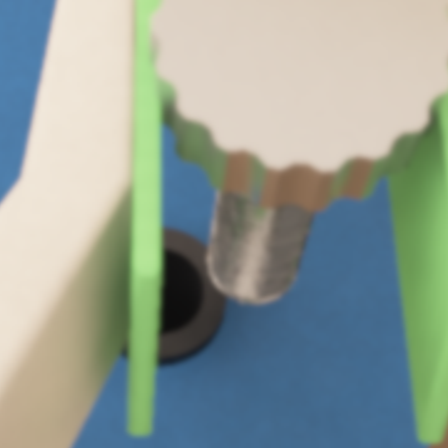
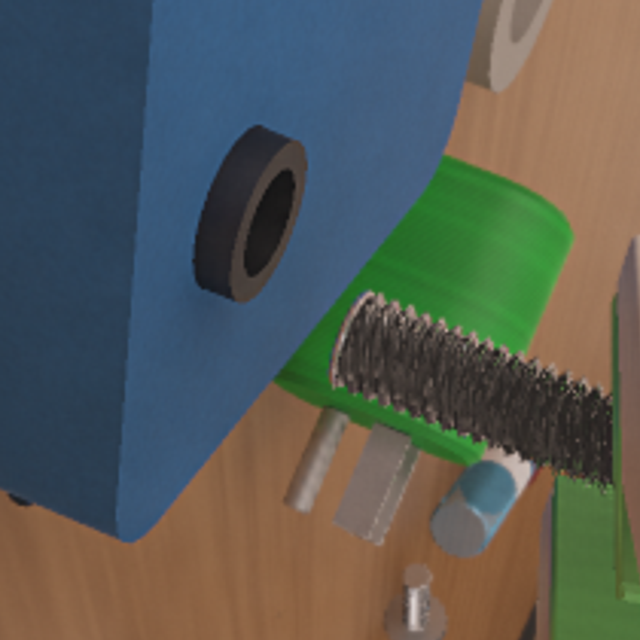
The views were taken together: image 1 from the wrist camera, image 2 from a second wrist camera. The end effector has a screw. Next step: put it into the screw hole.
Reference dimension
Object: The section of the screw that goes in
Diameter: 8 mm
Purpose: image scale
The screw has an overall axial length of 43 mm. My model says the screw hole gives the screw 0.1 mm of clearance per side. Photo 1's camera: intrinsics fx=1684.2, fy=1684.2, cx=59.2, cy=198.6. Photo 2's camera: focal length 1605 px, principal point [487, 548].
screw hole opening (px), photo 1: [158, 290]
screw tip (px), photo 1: [252, 262]
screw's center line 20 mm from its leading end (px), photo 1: [272, 171]
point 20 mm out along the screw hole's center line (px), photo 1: [166, 207]
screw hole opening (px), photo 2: [269, 223]
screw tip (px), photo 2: [348, 337]
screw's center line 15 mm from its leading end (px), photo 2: [531, 410]
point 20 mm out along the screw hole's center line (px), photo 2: [524, 325]
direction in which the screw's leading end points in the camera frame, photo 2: [-0.92, -0.38, 0.11]
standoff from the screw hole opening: 7.2 mm
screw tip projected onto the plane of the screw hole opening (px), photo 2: [263, 302]
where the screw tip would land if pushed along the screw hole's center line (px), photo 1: [246, 289]

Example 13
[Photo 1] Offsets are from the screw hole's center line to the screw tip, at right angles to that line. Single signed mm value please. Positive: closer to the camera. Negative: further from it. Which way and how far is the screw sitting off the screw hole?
-1.5

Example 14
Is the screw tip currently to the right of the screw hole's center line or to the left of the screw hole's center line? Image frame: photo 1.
right

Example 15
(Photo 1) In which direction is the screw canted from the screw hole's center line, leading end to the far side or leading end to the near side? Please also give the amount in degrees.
0 degrees
